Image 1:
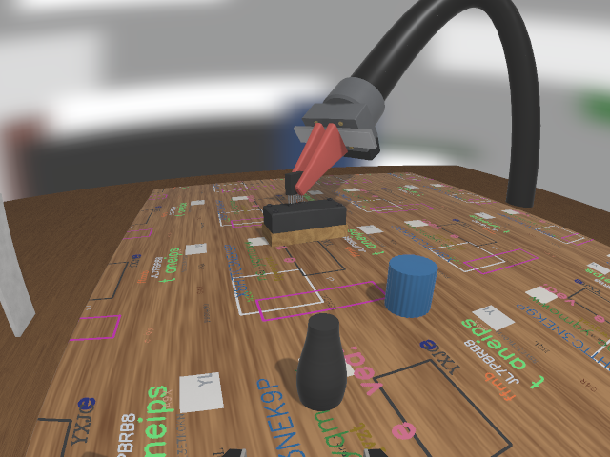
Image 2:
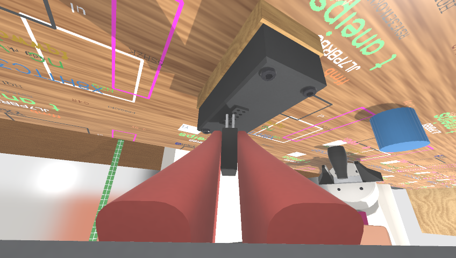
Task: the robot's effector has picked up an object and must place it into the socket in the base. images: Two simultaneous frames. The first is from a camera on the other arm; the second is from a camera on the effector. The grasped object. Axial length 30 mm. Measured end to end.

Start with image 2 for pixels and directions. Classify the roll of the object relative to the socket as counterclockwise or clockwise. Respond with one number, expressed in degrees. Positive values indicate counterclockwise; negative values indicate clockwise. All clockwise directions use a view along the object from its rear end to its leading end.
28
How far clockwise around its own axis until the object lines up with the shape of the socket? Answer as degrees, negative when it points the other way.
28
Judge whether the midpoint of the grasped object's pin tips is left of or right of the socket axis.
Left
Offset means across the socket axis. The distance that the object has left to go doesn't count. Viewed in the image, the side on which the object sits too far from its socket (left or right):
Left
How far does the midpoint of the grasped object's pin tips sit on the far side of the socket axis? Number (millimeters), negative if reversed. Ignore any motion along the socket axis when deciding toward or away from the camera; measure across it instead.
1.5
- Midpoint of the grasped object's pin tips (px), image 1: [295, 201]
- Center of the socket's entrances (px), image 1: [298, 203]
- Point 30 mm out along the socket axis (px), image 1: [297, 174]
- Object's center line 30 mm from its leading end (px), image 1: [295, 173]
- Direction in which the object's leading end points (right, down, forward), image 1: [0.02, 0.94, 0.33]
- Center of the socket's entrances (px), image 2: [233, 117]
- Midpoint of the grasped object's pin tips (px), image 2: [230, 121]
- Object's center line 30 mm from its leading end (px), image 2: [228, 172]
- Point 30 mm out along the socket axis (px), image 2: [232, 168]
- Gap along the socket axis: 1.8 mm
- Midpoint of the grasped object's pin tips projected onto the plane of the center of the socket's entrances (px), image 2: [230, 118]
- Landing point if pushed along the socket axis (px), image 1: [295, 203]
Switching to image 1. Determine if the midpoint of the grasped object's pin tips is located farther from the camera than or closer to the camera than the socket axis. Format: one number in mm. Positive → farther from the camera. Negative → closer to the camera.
0.0
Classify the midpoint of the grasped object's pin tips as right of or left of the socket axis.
Left
